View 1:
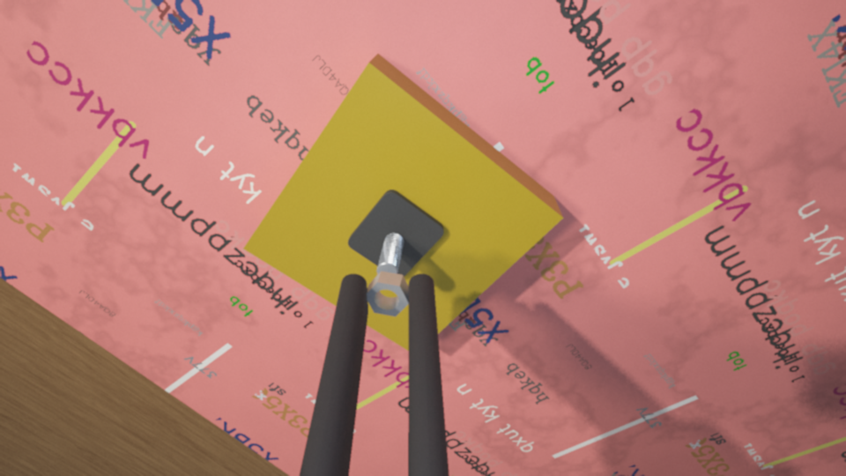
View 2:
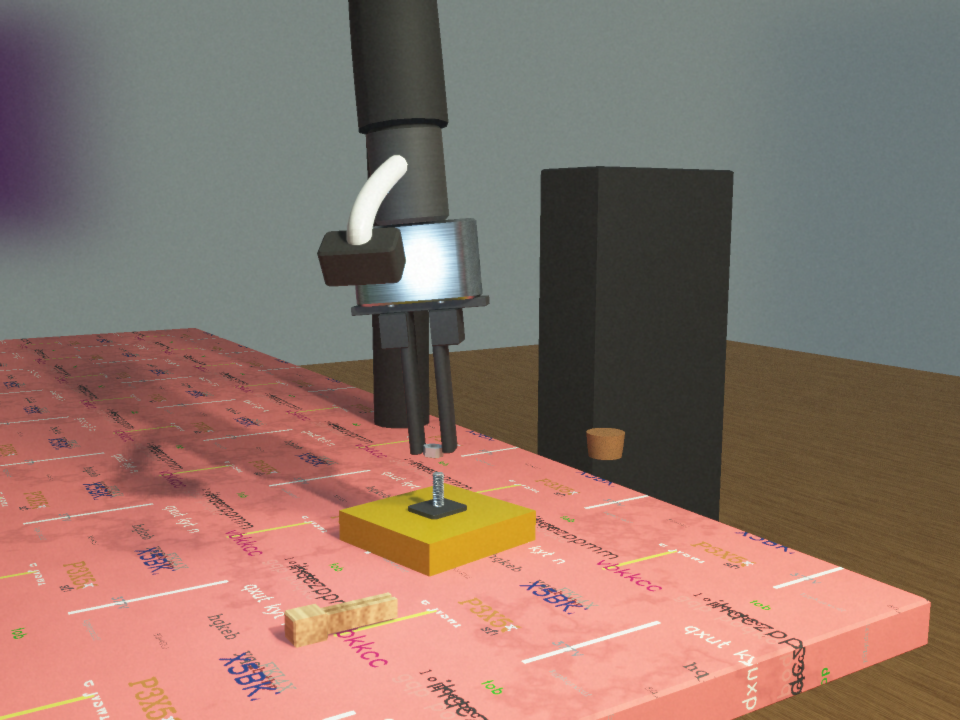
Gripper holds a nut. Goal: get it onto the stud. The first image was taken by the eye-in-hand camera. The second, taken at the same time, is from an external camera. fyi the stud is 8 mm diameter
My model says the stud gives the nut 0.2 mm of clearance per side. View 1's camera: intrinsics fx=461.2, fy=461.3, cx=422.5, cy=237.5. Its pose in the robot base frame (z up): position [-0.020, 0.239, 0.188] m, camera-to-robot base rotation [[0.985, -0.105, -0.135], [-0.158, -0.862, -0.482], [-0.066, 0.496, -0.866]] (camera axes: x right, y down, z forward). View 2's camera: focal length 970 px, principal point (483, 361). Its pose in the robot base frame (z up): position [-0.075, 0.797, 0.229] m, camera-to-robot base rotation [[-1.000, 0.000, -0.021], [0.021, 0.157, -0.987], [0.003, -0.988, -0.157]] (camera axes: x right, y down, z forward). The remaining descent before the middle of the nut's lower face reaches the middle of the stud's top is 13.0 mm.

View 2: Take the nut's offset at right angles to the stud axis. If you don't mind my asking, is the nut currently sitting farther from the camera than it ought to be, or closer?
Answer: closer
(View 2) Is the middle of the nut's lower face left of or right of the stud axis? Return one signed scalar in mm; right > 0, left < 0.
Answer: -3
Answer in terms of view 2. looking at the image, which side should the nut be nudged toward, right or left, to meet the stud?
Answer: right
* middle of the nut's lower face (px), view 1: (390, 287)
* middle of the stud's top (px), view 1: (387, 271)
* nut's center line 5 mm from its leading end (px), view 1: (387, 296)
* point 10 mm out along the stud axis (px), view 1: (383, 287)
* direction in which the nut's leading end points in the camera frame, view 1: [0.11, -0.49, 0.87]
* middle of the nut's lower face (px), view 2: (433, 455)
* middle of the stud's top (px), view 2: (438, 473)
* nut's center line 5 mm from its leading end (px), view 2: (433, 448)
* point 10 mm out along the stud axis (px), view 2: (438, 459)
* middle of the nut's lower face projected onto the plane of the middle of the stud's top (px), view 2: (433, 473)
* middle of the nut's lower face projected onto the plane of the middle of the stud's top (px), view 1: (394, 267)
